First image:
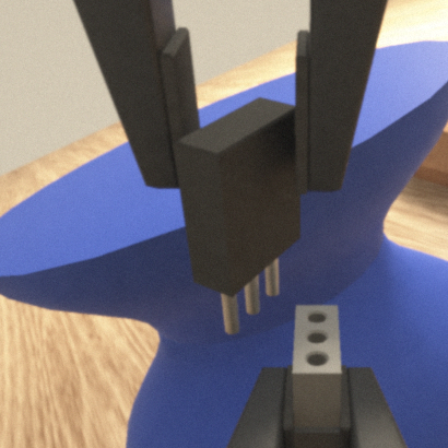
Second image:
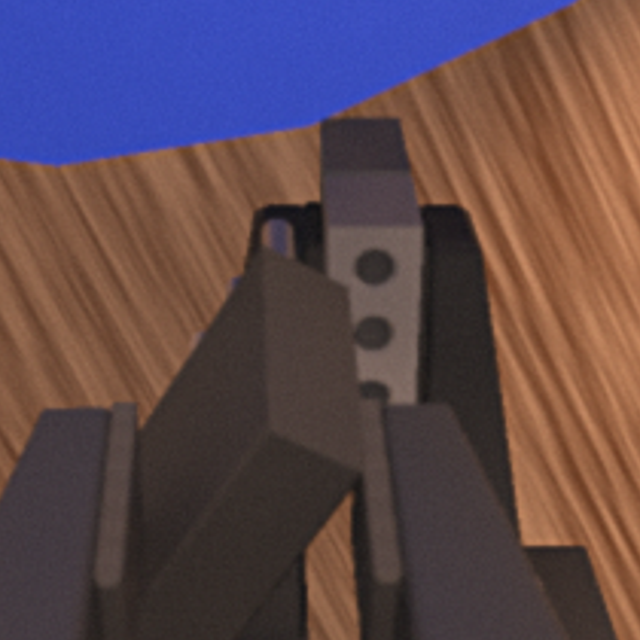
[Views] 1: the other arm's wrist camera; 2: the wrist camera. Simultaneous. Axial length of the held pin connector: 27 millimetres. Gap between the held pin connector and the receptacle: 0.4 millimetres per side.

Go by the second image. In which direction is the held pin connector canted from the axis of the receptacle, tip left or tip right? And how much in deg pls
Left, 1°
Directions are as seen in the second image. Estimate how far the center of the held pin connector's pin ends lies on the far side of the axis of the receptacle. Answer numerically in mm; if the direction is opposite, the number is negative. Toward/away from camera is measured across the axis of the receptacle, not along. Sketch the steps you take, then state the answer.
The second image: tip at [239, 289], receptacle at [372, 335]
The first image: tip at [253, 310], receptacle at [316, 336]
Let g be the gap along the axis, d the offset away from the second image's camera, and s the offset to the right in the second image
s ≈ -9.0 mm
In the second image it looks -4.3 mm out along the axis: 0.45 g + 0.89 d + 0.08 s = -4.3
In the first image it looks 3.8 mm out along the axis: 0.82 g - 0.58 d + 0.03 s = 3.8
Solving: g = 1.6 mm, d = -4.8 mm
=> -4.8
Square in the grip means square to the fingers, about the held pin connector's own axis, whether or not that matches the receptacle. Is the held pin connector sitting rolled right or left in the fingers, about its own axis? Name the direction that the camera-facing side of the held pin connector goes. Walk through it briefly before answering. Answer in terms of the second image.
Across its tip, its midline runs from [227, 283] to [251, 294]
Square in the fingers, that would run from [226, 289] to [253, 288]
So it's rolled about 30° right
=> Right
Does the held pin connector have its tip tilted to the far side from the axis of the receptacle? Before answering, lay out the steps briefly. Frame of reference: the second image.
If it were straight, the held pin connector would be seen about 25° from end-on
It's seen about 31° from end-on
Its tail end leans 31 - 25 = 6° to the far side, so its tip points to the near side
=> No
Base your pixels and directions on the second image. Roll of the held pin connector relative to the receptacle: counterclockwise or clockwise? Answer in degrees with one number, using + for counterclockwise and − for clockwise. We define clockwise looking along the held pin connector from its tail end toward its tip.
-30
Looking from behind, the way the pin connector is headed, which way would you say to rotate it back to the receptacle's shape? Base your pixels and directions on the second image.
Counterclockwise.
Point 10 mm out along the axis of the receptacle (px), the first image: [316, 274]
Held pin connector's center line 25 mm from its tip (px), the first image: [241, 142]
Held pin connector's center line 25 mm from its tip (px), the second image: [241, 525]
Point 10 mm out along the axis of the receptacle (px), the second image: [381, 405]
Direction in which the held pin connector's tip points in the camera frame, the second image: [-0.02, -0.54, 0.84]
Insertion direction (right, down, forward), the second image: [0.00, -0.45, 0.89]
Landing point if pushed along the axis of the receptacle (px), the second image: [240, 279]
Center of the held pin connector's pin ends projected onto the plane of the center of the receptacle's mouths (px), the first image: [254, 319]
